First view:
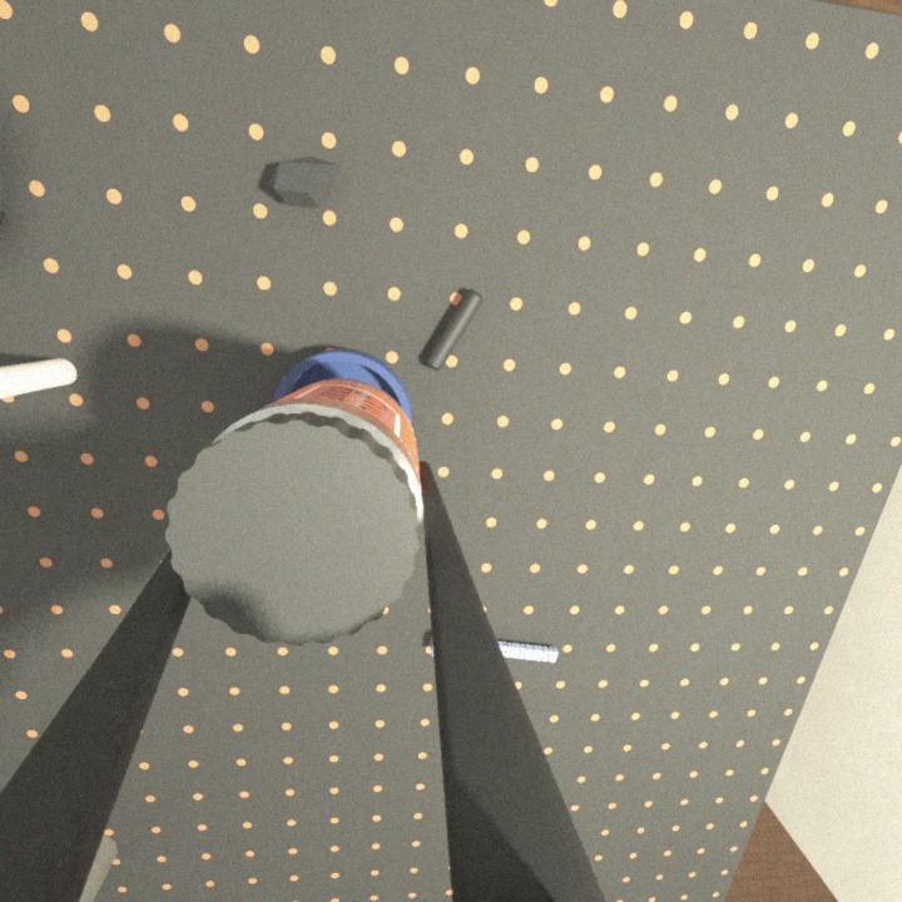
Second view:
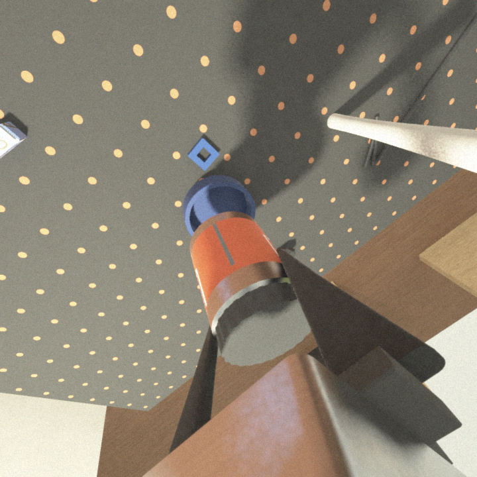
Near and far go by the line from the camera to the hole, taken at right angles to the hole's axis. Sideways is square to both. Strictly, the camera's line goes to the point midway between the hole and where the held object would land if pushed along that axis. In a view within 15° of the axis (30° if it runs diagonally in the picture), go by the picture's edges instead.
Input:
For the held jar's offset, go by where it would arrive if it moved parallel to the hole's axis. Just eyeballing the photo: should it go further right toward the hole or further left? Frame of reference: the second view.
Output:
It should go further right.

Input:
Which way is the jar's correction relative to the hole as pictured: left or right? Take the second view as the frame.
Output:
Right

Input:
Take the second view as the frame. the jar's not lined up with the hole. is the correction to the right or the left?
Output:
to the right

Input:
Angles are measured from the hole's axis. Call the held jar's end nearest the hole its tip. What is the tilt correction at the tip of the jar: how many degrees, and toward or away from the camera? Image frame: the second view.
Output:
3° away from the camera
